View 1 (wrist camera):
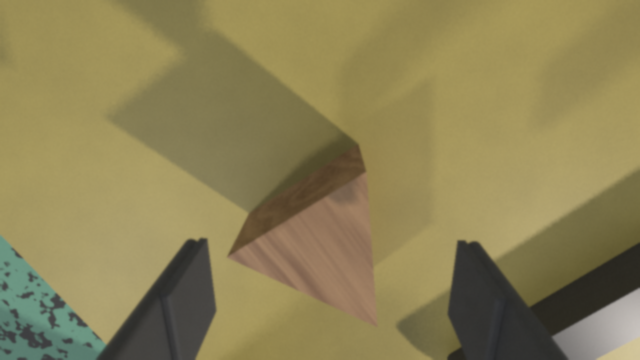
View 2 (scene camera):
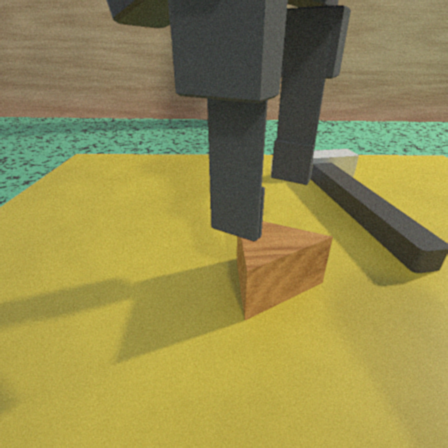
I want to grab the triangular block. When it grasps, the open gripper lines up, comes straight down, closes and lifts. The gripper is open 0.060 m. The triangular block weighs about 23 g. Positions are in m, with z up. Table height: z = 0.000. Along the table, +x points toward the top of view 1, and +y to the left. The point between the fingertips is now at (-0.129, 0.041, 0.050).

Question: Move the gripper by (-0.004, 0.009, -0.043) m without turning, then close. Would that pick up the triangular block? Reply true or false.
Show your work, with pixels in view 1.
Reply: Open fingertips: (224, 215) and (387, 216)
Their height above the table: 0.007 m
Way in: clear.
The fingers overlap it by 0.025 m from their tips.
Width at the pads: 0.045 m
Once gripped, the pads press on it head-on.
Weight: about 23 g
Center of mass: (324, 231), 0.007 m horizontally from the middle of where it's gripped
The pads can hold that.
Answer: true

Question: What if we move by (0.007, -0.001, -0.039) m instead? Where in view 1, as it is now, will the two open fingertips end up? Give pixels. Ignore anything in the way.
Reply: (246, 192) and (420, 193)

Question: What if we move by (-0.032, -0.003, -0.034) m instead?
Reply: (257, 293) and (420, 295)
